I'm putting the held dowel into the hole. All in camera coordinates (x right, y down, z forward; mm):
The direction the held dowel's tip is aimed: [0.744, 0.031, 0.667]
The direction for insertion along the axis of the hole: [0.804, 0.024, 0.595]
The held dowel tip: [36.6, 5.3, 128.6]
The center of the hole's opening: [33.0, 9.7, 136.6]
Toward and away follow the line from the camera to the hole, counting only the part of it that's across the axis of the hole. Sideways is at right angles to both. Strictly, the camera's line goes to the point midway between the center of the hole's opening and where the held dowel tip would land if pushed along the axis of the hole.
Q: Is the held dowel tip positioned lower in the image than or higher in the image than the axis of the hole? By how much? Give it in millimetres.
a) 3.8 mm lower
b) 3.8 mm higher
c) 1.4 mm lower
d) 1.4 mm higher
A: b

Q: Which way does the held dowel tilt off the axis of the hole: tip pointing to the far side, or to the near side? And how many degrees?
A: far side, 5°

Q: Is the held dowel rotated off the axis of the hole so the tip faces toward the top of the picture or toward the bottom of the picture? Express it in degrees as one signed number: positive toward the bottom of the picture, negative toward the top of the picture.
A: 0

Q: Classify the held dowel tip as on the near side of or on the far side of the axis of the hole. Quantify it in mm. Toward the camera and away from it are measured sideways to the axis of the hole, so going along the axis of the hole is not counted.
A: near side, 8.7 mm
